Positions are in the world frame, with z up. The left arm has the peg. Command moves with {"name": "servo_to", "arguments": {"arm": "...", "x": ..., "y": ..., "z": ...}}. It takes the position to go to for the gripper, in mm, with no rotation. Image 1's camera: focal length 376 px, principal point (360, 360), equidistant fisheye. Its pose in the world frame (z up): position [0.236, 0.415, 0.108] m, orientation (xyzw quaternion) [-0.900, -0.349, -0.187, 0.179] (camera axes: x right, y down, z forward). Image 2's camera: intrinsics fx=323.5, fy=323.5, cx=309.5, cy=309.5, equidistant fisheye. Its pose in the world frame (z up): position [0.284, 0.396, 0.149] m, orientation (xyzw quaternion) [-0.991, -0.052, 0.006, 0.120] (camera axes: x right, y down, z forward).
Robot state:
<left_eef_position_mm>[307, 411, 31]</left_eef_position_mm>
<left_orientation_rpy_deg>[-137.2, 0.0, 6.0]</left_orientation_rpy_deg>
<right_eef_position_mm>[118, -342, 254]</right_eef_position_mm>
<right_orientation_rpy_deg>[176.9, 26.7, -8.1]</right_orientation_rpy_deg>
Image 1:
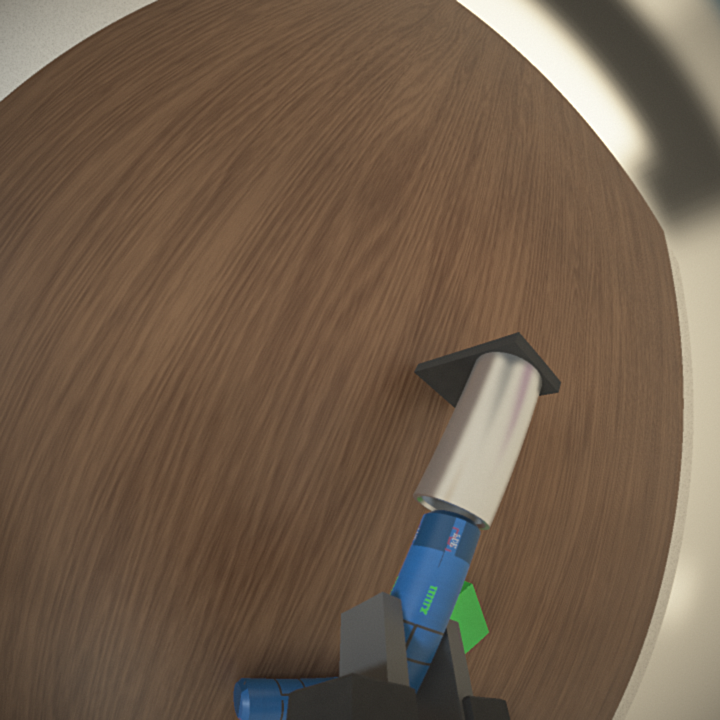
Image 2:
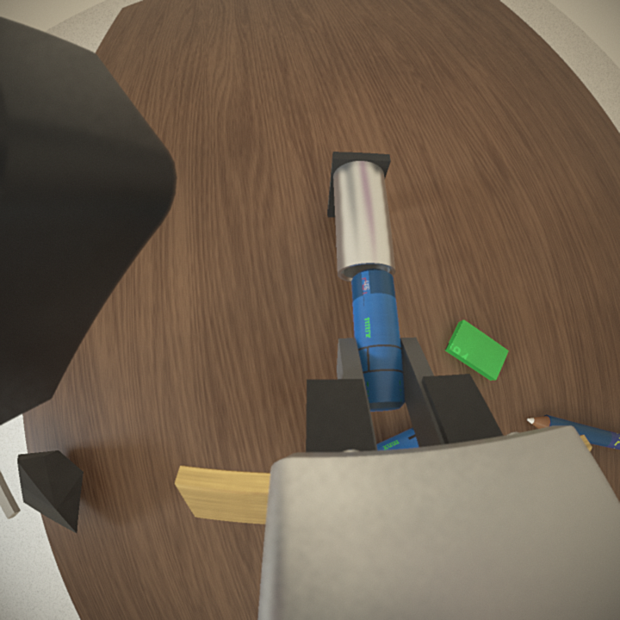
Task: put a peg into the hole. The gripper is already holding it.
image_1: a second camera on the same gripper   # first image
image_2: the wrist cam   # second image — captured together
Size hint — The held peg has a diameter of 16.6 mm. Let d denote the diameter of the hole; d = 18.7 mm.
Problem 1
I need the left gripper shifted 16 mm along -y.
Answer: {"name": "servo_to", "arguments": {"arm": "left", "x": 307, "y": 395, "z": 31}}
